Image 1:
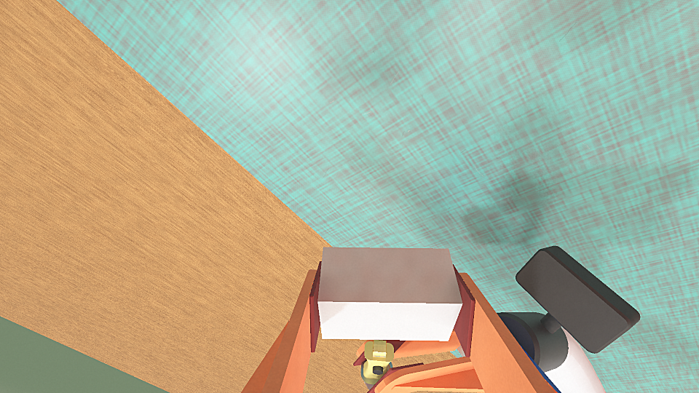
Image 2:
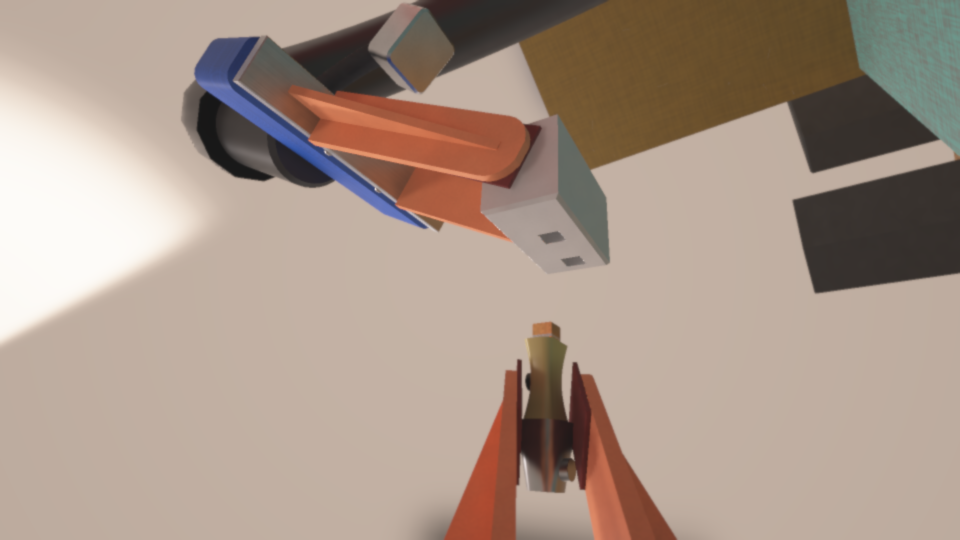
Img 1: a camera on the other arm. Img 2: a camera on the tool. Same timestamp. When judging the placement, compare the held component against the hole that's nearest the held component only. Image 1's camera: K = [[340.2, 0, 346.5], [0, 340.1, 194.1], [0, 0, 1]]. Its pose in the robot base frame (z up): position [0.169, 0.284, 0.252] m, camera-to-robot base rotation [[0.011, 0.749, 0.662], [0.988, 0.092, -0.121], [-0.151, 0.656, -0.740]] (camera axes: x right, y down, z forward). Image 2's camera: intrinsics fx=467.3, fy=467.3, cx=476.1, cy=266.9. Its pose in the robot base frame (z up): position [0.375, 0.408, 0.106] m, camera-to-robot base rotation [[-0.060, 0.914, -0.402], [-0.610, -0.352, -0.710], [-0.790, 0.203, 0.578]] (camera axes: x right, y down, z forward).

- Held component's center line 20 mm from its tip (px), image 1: (377, 363)
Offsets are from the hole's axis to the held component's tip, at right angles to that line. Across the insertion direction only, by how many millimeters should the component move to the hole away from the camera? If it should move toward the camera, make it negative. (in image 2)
-3.9 mm
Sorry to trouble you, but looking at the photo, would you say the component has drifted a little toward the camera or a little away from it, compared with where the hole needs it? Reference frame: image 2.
away
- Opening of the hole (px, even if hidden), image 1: (389, 309)
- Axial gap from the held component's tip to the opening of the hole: 28.1 mm
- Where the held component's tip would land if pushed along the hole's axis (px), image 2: (546, 243)
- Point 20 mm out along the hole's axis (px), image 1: (386, 332)
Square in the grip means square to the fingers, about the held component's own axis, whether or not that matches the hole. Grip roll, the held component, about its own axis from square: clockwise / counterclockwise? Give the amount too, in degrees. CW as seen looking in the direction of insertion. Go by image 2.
30.6 degrees counterclockwise
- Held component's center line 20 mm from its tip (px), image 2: (546, 391)
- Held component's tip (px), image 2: (546, 325)
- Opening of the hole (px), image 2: (552, 237)
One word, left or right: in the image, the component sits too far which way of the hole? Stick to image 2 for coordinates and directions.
left
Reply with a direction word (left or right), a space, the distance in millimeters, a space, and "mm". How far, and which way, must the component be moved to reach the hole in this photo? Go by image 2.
right 1.7 mm
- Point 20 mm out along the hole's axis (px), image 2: (552, 296)
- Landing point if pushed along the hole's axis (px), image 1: (383, 316)
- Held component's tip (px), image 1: (379, 346)
